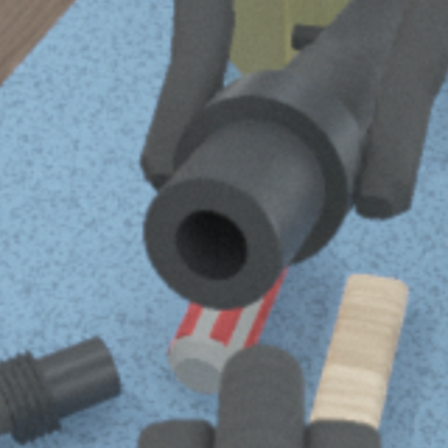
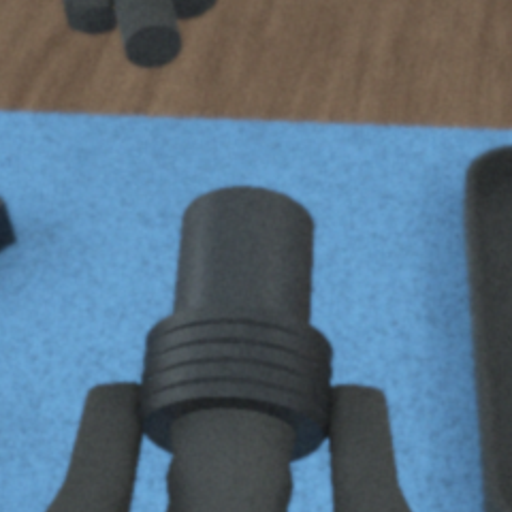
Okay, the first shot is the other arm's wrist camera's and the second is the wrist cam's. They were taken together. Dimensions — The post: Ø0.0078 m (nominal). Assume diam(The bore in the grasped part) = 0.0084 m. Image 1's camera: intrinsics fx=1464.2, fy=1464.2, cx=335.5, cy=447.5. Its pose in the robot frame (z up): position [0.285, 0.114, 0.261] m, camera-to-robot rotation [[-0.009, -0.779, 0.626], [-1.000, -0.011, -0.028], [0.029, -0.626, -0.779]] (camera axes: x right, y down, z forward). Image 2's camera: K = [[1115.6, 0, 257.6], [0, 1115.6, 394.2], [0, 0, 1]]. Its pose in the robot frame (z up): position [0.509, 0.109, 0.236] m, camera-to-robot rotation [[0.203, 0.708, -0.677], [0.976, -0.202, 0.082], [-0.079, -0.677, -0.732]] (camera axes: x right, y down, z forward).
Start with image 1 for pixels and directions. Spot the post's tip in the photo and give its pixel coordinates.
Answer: [262, 380]
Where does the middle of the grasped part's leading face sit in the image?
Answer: [211, 245]
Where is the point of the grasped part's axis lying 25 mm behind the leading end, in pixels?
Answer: [277, 161]
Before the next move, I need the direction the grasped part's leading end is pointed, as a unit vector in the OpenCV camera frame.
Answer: [-0.25, 0.53, -0.81]
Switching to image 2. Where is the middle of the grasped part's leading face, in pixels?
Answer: [248, 223]
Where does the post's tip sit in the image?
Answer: [153, 47]
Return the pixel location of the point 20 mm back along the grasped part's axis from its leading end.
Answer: [237, 370]
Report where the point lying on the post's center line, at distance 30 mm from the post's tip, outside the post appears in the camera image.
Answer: [197, 231]
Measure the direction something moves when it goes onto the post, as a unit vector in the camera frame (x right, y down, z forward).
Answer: [-0.22, -0.87, 0.44]
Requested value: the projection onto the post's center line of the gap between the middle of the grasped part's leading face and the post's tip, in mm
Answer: 29.6
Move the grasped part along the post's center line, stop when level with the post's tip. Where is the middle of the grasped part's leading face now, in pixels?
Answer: [200, 44]
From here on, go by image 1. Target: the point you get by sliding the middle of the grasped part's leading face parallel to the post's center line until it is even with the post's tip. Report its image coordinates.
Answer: [194, 389]
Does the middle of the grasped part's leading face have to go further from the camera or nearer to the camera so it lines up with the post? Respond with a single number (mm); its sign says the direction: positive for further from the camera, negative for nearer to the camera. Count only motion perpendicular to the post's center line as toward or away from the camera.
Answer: -1.6
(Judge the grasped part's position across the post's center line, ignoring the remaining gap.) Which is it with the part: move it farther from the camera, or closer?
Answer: Move it closer to the camera, 1.6 mm.
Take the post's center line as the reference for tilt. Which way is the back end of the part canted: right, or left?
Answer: It's canted right.
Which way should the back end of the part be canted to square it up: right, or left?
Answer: It should be canted left.
